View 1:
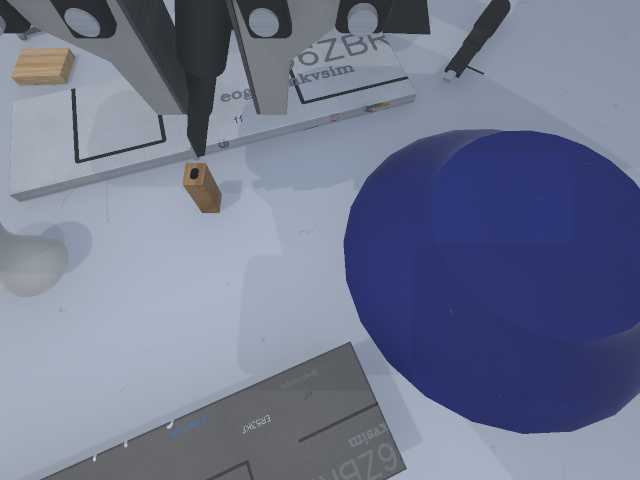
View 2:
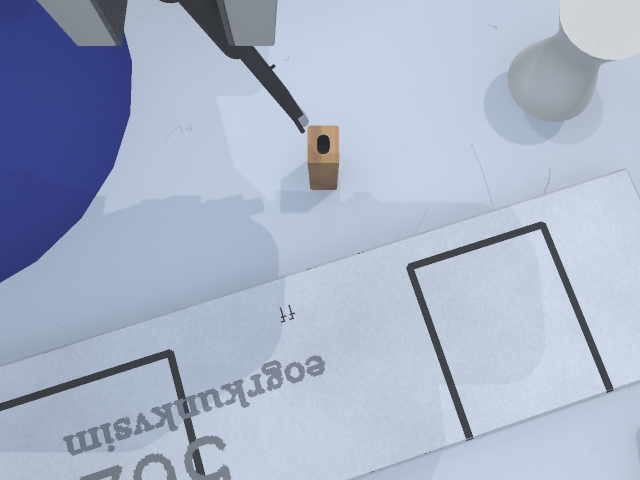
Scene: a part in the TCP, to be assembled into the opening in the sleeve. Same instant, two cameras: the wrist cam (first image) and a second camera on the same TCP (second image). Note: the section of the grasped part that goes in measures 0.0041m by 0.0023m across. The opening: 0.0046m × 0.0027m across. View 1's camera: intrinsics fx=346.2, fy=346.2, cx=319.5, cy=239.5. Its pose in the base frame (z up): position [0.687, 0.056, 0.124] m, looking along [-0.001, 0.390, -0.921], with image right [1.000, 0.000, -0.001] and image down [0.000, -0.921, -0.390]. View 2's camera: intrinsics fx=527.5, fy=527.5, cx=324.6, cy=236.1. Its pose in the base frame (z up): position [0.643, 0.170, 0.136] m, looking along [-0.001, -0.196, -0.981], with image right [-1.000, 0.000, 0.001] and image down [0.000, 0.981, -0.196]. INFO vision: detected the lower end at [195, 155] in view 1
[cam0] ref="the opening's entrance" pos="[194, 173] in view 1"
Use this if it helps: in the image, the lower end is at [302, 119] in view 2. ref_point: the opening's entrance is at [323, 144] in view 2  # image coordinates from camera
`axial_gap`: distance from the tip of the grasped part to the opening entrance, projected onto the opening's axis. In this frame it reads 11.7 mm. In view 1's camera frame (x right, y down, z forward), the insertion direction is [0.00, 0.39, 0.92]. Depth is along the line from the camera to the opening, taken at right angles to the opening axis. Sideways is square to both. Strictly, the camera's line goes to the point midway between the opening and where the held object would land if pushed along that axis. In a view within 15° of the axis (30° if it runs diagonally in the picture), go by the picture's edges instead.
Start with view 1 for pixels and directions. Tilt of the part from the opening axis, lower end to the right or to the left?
left
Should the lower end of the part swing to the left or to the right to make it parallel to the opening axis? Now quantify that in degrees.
right, 14 degrees
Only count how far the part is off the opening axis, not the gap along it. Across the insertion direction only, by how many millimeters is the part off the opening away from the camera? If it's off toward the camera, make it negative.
-3 mm
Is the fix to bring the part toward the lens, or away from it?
Away from the lens, 3 mm.
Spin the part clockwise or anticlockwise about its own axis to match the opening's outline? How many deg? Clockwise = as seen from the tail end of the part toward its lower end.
clockwise, 30 degrees
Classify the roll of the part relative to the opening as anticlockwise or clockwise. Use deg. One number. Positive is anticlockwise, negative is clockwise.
30
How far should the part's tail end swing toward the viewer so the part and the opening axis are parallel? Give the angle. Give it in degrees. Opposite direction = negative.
-16
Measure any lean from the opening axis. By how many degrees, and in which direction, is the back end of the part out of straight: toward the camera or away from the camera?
16°, toward the camera
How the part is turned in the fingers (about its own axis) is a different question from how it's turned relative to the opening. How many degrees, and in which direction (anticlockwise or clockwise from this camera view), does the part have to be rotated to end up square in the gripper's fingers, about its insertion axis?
29°, clockwise
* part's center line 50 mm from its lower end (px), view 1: [203, 26]
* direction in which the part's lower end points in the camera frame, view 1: [-0.35, 0.27, 0.90]
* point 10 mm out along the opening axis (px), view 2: [323, 126]
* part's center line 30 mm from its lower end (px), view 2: [227, 28]
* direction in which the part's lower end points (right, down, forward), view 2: [0.35, 0.28, 0.89]
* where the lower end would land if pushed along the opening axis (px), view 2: [304, 140]
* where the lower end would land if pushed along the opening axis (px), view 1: [206, 175]
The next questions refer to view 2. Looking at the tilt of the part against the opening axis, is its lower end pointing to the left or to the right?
right
